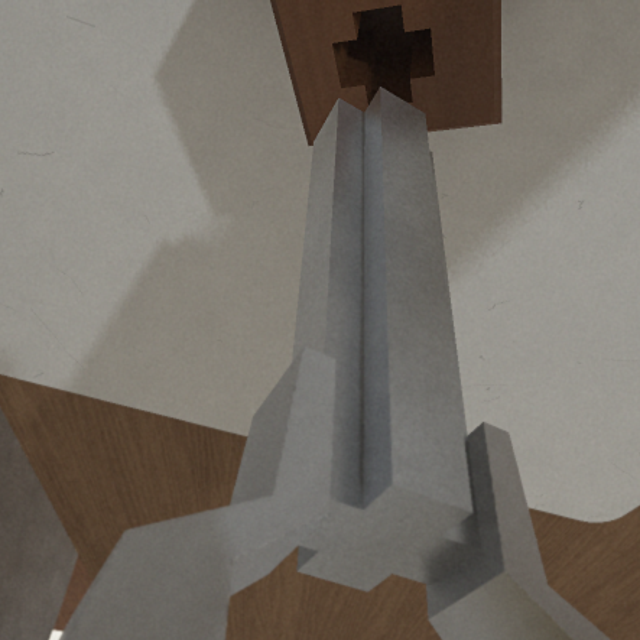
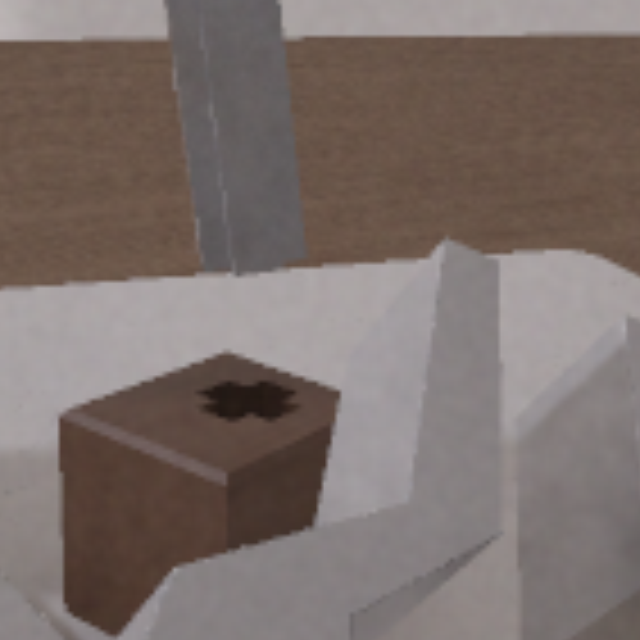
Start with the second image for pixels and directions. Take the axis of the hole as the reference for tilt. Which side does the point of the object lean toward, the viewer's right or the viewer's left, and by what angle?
The viewer's right, 7.9°
